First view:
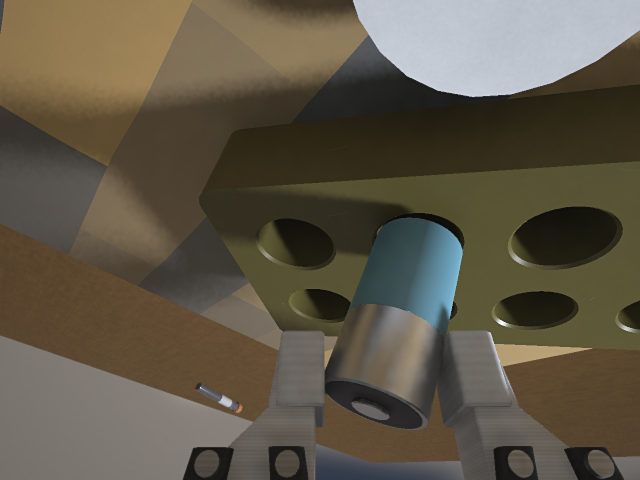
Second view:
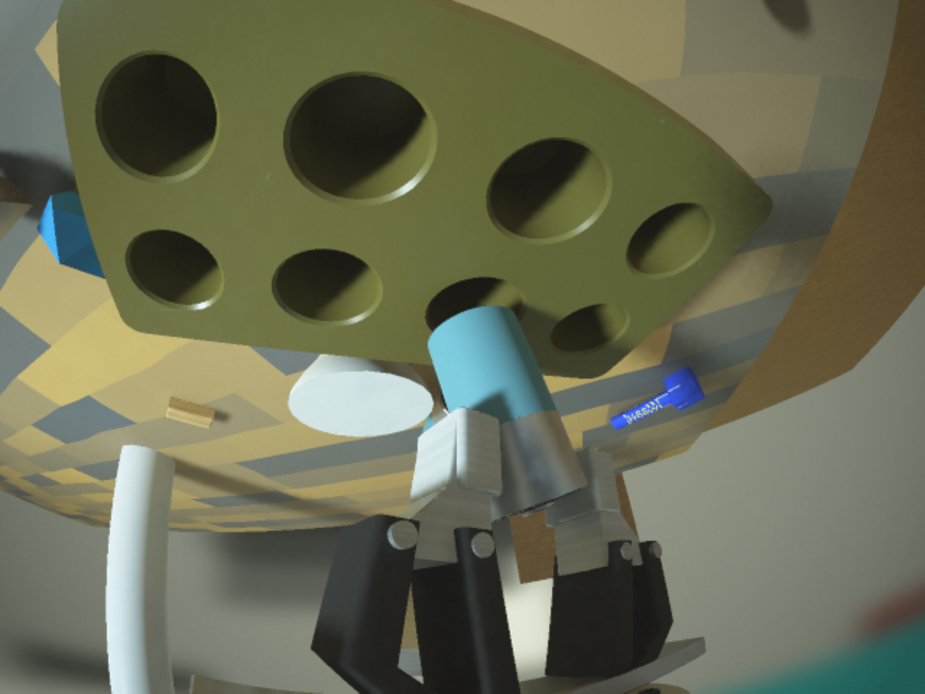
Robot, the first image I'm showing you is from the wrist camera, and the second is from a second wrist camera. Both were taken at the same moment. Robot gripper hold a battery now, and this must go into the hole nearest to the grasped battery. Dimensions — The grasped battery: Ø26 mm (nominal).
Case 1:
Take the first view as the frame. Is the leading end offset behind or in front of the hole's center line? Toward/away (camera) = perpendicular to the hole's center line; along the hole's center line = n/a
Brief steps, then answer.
The first view: leading end at (418, 247), hole at (416, 244)
The second view: leading end at (472, 332), hole at (476, 313)
Let g be the gap along the axis, d the offset away from the first view's camera, and s the offset to the right in the first view
s ≈ 0.4 mm
In the first view it looks 0.9 mm out along the axis: 0.77 g + 0.64 d = 0.9
In the second view it looks 5.1 mm out along the axis: 0.79 g - 0.53 d - 0.33 s = 5.1
Solving: g = 4.2 mm, d = -3.6 mm
Answer: in front

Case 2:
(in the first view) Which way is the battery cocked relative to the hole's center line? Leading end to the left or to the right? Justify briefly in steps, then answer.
Leading end at (418, 247)
50 mm back along its center line: (371, 406)
If it were straight, that would be at (418, 418)
The difference has a component of 47.4 px to the left
At about 4.45 px/mm, that's 47.4 / 4.45 = 10.7 mm
Its tail end leans asin(10.7 / 50) = 12° that way, so its leading end points to the right
Answer: right
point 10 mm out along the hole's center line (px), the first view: (416, 269)
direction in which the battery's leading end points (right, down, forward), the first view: [0.36, -0.74, 0.57]
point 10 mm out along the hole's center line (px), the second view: (482, 342)
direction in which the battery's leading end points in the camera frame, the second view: [-0.31, -0.85, 0.44]
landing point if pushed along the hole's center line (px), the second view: (470, 320)
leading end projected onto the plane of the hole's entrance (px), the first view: (418, 236)
